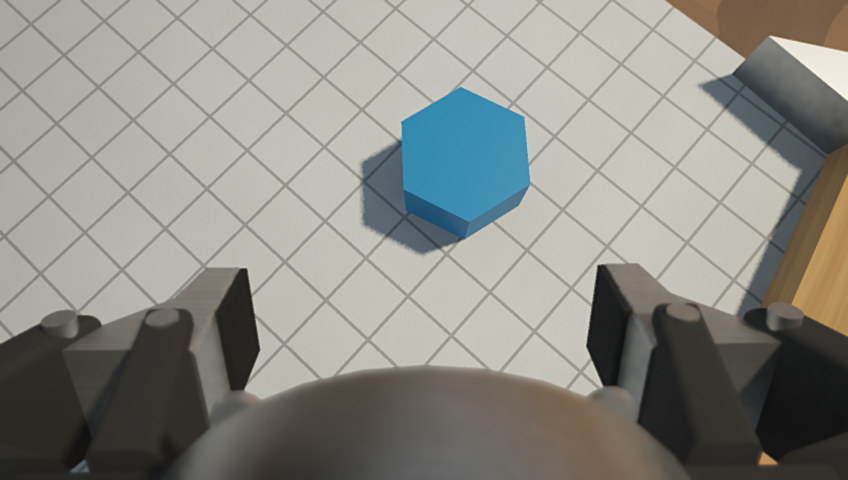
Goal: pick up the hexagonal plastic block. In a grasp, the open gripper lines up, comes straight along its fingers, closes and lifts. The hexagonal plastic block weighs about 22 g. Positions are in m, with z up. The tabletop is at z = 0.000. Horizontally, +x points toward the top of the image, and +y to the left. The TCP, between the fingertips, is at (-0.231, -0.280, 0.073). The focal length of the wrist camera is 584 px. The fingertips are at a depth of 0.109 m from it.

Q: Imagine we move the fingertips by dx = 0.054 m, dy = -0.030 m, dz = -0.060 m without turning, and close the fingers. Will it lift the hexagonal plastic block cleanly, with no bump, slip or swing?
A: No.

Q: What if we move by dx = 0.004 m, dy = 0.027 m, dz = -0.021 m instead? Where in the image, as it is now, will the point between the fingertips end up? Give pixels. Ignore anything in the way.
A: (301, 302)

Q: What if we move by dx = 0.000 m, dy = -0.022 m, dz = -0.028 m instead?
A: (516, 323)
